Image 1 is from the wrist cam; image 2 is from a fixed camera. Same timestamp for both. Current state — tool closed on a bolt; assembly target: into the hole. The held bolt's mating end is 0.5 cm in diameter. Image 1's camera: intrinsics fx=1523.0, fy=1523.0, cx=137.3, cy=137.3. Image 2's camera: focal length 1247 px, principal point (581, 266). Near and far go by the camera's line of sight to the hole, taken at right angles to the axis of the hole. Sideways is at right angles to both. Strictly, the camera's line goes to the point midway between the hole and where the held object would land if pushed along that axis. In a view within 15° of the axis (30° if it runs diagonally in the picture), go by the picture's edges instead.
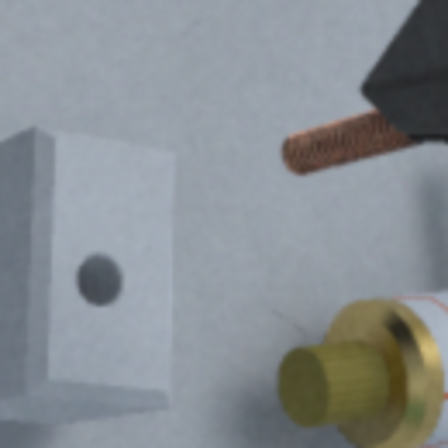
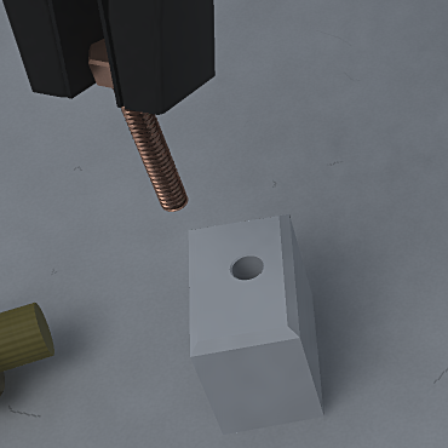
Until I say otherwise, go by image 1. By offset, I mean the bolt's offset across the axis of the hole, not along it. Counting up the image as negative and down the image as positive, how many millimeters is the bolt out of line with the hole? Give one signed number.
-7.2 mm

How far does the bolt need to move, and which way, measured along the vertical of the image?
7.2 mm toward the bottom

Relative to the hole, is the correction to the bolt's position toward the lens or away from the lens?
Toward the lens

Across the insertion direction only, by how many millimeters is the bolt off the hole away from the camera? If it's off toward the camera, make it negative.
+10.1 mm

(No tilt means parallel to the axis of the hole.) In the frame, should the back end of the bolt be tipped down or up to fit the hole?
up

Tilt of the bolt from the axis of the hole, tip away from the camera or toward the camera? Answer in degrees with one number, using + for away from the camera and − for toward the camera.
-1
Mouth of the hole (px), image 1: (100, 280)
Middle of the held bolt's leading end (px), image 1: (296, 155)
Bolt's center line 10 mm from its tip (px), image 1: (356, 138)
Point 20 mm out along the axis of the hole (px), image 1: (191, 254)
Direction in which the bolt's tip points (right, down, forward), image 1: [-0.56, 0.19, 0.80]
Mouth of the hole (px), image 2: (247, 266)
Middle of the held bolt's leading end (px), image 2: (175, 203)
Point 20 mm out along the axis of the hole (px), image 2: (224, 199)
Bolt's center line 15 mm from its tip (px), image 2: (150, 141)
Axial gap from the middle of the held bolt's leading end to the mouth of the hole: 31.5 mm
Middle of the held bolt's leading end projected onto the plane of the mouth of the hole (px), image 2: (216, 311)
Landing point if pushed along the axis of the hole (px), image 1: (145, 207)
